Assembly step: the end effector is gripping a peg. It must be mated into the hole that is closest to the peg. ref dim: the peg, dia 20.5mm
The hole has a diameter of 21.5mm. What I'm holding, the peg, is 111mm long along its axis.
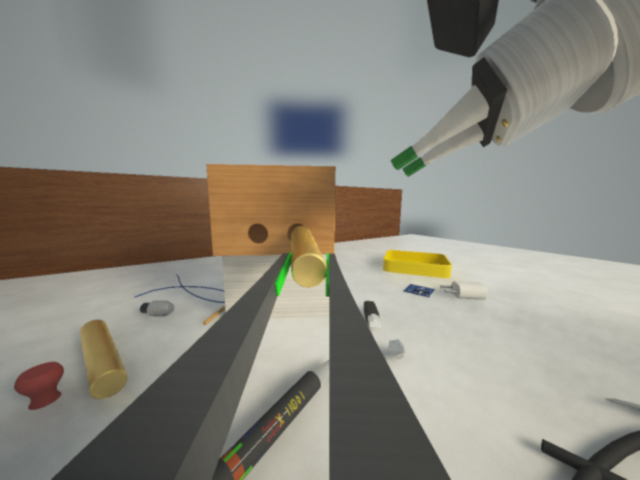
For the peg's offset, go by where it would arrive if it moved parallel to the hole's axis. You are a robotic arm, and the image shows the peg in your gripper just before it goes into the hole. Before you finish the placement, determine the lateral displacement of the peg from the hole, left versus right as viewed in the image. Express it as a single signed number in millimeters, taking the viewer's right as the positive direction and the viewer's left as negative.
+4.1 mm
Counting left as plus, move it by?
4.1 mm
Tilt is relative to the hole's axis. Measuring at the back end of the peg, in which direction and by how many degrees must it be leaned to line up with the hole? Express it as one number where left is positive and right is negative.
+3°
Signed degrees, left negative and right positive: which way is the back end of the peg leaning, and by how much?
+3°
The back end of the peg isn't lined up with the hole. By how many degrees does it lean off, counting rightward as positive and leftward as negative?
+3°
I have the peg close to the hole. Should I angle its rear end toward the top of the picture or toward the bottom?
Top
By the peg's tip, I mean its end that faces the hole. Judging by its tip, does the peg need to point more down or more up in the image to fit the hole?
down
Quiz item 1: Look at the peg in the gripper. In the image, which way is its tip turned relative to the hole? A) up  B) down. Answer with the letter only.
A
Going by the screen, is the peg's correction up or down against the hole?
The correction is up on the screen.
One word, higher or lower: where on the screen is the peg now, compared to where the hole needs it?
lower
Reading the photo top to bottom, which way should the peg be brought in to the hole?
Toward the top
